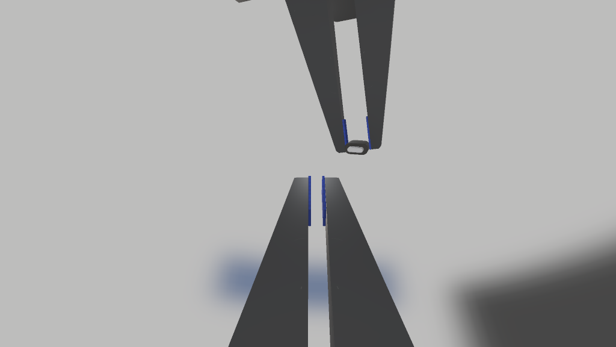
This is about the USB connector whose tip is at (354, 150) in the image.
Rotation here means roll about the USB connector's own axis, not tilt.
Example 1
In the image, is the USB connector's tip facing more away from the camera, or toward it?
Toward
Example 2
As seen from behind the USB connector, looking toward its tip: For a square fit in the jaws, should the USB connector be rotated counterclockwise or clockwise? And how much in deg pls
10° clockwise
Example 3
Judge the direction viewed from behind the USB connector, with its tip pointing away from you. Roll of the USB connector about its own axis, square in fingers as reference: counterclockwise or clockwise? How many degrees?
10° counterclockwise
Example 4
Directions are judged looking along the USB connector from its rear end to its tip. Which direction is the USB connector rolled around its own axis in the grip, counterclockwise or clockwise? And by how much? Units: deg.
10° counterclockwise
